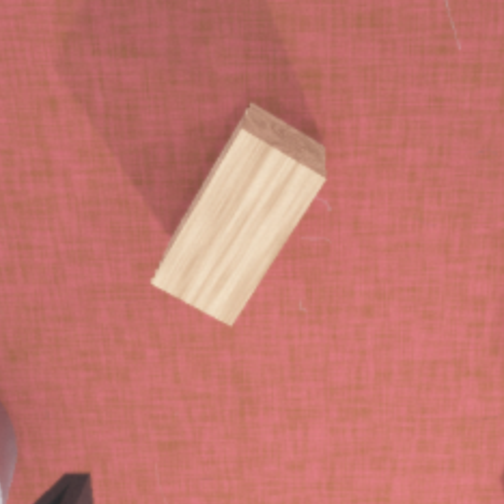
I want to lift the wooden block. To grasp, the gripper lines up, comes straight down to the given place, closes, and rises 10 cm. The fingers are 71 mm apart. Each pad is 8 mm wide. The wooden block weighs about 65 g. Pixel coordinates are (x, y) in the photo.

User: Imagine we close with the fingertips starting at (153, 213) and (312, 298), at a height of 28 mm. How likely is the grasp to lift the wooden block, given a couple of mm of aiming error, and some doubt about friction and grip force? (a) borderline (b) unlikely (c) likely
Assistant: c
